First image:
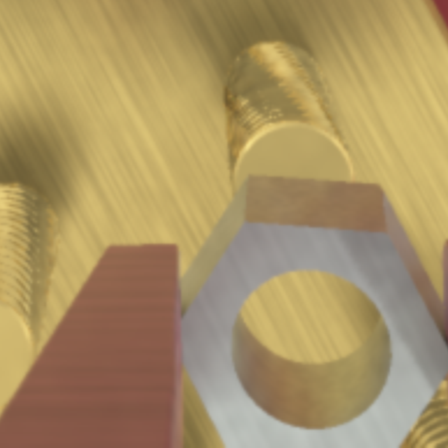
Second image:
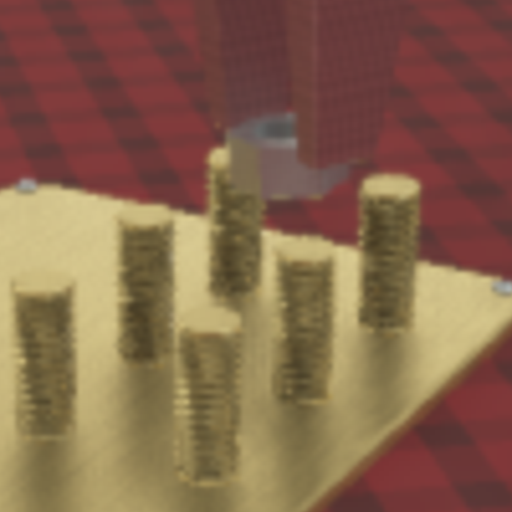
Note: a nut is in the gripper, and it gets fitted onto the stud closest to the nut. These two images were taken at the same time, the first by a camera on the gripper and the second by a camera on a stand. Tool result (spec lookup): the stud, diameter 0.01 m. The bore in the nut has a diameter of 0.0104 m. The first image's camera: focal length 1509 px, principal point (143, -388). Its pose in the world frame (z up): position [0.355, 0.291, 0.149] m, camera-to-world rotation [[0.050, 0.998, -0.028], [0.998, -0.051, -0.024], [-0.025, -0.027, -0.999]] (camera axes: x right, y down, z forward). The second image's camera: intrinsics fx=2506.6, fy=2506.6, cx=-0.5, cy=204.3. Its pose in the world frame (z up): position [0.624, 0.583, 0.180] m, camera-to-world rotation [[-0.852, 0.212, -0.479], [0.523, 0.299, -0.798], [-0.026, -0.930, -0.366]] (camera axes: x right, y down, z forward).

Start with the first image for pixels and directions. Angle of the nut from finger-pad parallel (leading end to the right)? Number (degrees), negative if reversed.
4

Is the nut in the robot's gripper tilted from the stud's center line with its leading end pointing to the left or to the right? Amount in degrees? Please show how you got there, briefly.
Leading end at (309, 290)
10 mm back along its center line: (311, 361)
If it were straight, that would be at (323, 356)
The difference has a component of 12.6 px to the left
At about 15.6 px/mm, that's 12.6 / 15.6 = 0.8 mm
Its rear end leans asin(0.8 / 10) = 5° that way, so its leading end points to the right
Final answer: 5° right

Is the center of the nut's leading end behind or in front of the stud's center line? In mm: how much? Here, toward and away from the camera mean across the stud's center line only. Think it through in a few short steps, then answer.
The first image: leading end at (309, 290), stud at (294, 184)
The second image: leading end at (289, 182), stud at (305, 247)
Let g be the gap along the axis, d the offset away from the first image's camera, and s the offset to the right in the first image
s ≈ -0.5 mm
In the first image it looks 7.0 mm out along the axis: 0.34 g + 0.94 d + 0.01 s = 7.0
In the second image it looks 10.0 mm out along the axis: 0.92 g - 0.28 d - 0.26 s = 10.0
Solving: g = 11.7 mm, d = 3.2 mm
Final answer: 3.2 mm behind
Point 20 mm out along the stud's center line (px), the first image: (317, 292)
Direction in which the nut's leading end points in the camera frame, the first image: [0.10, -0.01, 0.99]
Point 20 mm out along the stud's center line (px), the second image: (307, 126)
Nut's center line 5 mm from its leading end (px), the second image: (287, 151)
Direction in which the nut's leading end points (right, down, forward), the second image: [0.09, 0.94, 0.32]
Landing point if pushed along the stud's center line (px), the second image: (288, 252)
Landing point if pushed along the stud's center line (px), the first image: (297, 227)

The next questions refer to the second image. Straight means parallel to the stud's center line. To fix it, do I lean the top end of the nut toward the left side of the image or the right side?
Right side

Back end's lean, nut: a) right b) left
b
